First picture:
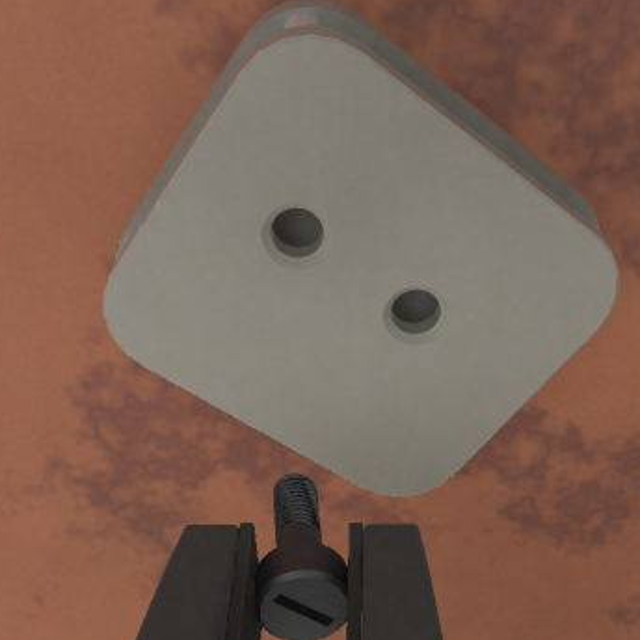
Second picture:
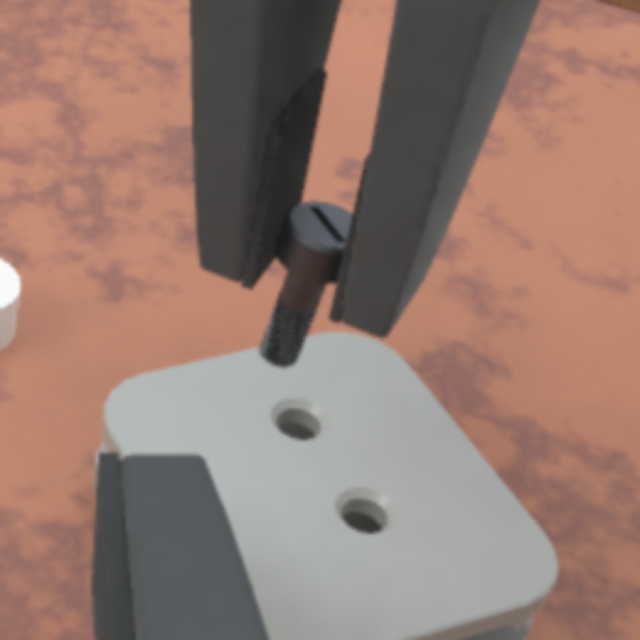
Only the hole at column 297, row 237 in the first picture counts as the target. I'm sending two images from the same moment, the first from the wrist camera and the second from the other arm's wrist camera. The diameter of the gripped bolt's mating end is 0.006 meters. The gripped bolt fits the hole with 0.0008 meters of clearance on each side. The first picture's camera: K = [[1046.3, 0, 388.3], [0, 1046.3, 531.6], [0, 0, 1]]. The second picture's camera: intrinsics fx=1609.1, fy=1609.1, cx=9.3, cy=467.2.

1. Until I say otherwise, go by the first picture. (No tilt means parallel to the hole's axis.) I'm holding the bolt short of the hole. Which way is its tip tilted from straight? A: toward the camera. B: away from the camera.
B
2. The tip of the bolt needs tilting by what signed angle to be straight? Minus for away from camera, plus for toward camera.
+3°
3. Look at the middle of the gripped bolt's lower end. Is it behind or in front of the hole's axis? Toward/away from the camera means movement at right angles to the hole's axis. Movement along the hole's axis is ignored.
behind
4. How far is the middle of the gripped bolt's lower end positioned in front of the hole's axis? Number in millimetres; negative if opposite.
-22
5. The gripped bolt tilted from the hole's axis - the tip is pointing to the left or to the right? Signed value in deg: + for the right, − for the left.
-4
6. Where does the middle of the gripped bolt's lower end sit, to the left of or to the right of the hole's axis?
right
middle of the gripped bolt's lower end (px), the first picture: (294, 490)
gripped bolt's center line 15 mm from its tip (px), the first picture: (300, 562)
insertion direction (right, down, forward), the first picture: [-0.05, -0.66, 0.75]
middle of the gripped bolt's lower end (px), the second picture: (278, 354)
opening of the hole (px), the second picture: (300, 419)
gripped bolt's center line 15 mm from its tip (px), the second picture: (308, 275)
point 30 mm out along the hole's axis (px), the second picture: (340, 280)
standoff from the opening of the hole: 30 mm
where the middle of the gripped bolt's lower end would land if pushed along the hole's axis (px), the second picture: (240, 495)
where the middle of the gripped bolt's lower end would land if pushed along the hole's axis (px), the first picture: (298, 367)
